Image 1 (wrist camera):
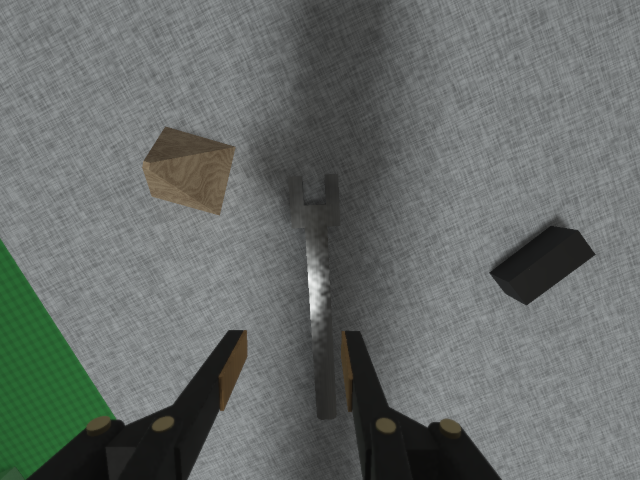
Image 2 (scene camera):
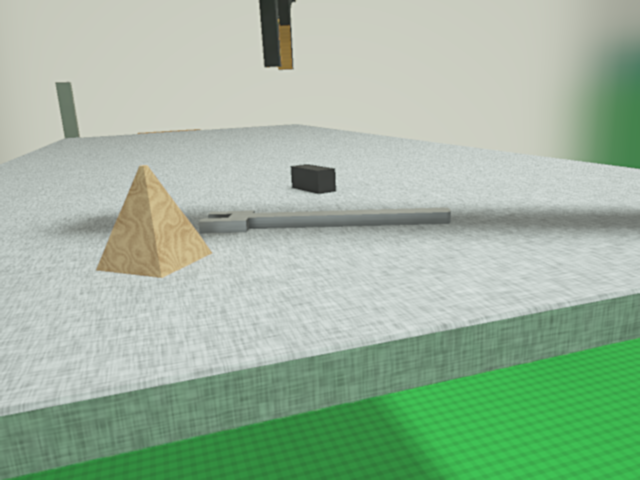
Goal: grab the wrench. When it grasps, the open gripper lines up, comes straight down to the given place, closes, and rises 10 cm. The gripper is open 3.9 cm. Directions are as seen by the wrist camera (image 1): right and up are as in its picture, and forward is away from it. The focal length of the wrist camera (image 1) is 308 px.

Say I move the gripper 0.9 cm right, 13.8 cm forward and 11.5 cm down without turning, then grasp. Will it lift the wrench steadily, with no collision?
No

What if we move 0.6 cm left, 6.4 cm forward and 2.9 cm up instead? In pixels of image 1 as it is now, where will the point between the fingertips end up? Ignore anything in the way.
[292, 262]

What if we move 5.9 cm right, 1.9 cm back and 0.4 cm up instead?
[457, 351]
